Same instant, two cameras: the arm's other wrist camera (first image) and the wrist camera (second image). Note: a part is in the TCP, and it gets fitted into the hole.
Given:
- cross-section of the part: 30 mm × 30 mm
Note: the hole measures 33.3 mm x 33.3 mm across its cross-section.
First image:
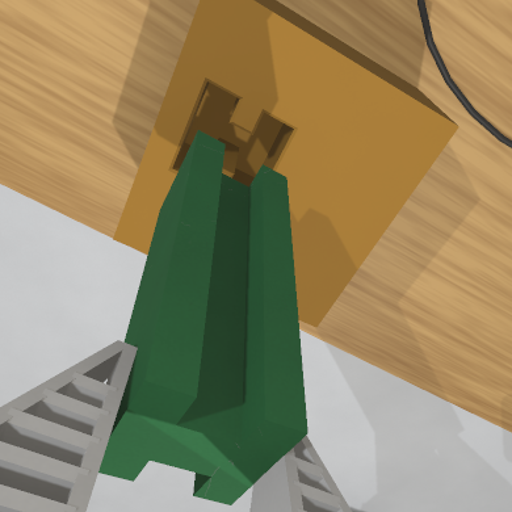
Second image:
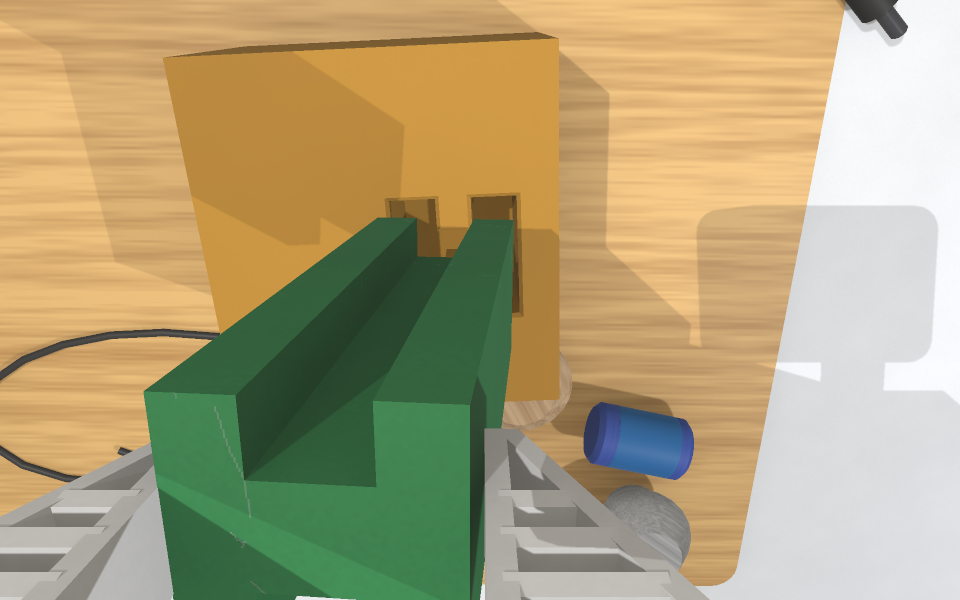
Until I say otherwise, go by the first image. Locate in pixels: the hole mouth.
[231, 150]
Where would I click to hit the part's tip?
[222, 193]
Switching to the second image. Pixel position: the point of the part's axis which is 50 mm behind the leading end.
[403, 367]
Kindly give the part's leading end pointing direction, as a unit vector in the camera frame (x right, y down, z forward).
[0.09, -0.28, 0.96]
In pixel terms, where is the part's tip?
[445, 284]
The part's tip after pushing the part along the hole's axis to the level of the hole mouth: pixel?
[451, 243]
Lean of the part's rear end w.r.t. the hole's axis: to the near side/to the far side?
near side
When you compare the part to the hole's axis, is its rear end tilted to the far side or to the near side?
near side
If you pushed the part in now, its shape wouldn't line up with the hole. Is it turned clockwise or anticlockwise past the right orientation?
It's turned clockwise past it.
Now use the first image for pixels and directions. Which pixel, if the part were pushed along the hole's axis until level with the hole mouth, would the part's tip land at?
[229, 162]
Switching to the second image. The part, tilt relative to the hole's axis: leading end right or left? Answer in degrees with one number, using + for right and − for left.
6
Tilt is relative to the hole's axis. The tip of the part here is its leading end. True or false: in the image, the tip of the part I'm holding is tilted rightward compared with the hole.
True
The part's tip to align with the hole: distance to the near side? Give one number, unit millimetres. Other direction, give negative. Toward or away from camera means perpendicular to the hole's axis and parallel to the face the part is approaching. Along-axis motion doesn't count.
-4.3
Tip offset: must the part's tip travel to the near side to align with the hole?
no
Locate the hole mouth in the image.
[456, 259]
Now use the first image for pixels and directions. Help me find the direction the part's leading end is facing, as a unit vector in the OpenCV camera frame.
[-0.02, -0.69, 0.72]
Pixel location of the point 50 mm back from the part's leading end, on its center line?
[211, 295]
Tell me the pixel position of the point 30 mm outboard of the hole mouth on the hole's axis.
[224, 179]
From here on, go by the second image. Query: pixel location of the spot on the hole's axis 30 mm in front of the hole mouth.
[452, 302]
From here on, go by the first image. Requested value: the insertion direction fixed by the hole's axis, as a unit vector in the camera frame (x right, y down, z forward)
[0.00, -0.59, 0.81]
